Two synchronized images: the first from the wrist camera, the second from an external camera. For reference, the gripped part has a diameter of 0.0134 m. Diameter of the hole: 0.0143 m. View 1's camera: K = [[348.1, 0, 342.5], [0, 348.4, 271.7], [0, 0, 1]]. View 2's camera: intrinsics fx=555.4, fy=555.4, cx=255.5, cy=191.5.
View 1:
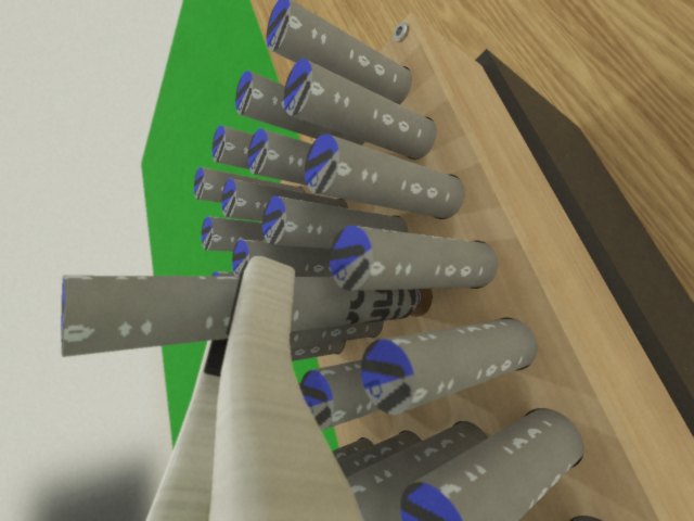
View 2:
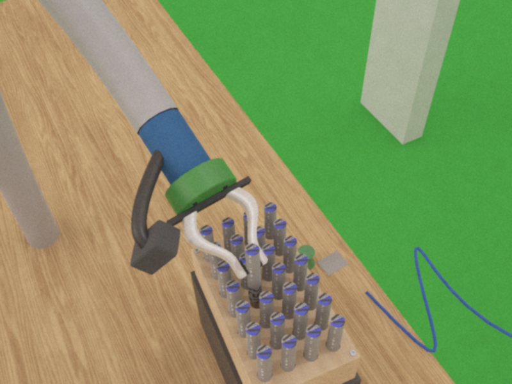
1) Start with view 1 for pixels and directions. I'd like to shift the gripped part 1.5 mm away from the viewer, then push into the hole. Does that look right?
Yes. It's already straight, so go ahead.
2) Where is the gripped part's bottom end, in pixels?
(414, 297)
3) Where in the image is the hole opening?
(415, 295)
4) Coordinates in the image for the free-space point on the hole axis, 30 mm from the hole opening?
(349, 299)
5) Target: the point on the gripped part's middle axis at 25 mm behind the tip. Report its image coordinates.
(361, 300)
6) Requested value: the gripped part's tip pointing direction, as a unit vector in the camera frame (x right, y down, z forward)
[0.76, 0.01, 0.65]
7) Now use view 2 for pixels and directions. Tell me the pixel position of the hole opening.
(257, 302)
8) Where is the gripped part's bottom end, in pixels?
(255, 301)
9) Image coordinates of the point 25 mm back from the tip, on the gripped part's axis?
(254, 288)
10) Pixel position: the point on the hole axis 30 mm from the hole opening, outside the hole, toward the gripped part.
(256, 287)
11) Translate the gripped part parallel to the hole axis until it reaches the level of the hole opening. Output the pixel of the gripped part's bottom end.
(255, 302)
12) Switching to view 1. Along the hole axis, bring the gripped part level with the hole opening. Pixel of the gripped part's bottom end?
(418, 296)
